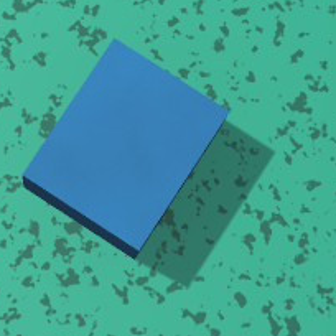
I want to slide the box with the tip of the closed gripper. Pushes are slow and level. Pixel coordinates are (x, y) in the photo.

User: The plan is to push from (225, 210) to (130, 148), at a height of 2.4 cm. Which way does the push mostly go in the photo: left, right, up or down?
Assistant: left

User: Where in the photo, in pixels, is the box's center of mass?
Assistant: (124, 150)

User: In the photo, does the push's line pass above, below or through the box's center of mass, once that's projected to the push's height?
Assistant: Through it

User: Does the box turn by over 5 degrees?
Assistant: No
